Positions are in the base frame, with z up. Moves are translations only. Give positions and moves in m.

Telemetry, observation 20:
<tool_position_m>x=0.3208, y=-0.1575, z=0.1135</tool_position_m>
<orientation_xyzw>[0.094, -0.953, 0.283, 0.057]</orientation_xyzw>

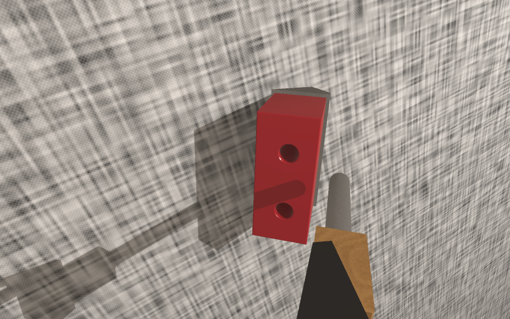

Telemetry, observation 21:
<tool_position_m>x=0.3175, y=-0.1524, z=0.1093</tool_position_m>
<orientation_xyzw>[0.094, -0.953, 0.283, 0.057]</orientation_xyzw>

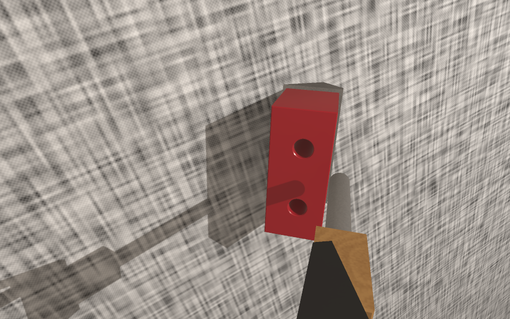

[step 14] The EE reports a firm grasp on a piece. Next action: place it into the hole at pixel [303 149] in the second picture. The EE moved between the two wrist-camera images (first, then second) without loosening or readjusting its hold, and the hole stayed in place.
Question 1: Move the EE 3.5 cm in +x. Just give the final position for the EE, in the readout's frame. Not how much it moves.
x=0.3525, y=-0.1524, z=0.1093
